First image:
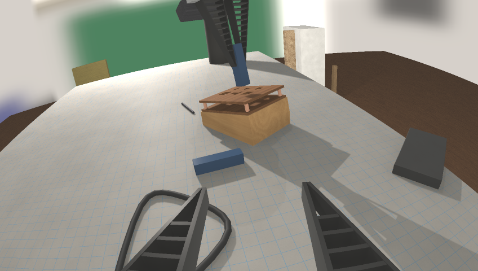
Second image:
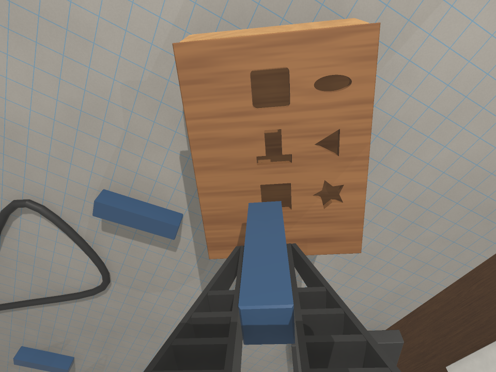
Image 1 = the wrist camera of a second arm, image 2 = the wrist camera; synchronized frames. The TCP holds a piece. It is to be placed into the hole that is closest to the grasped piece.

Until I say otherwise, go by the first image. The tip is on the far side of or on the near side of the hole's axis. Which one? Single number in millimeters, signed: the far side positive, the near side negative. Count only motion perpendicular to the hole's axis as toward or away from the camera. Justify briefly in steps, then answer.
The first image: tip at (243, 85), hole at (246, 93)
The second image: tip at (265, 215), hole at (276, 197)
Let g be the gap along the axis, d the offset away from the first image's camera, and s the offset to the right in the first image
s ≈ -2.3 mm
In the first image it looks 11.3 mm out along the axis: 0.98 g + 0.2 d = 11.3
In the second image it looks 7.2 mm out along the axis: 0.44 g - 0.64 d + 0.62 s = 7.2
Solving: g = 12.5 mm, d = -4.9 mm
So: -4.9
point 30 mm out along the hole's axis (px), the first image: (242, 71)
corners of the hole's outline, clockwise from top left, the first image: (239, 94), (246, 91), (253, 91), (246, 94)
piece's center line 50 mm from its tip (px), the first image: (235, 48)
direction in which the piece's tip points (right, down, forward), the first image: [0.22, 0.91, 0.35]
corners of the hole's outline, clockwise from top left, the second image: (260, 184), (290, 183), (291, 209), (262, 211)
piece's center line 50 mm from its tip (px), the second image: (267, 307)
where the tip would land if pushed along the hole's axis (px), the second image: (265, 202)
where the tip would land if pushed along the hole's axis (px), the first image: (245, 94)

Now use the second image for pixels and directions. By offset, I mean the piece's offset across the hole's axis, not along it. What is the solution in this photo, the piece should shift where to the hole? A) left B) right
B

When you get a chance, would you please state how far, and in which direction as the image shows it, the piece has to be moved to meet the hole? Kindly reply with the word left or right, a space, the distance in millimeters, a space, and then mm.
right 4.9 mm
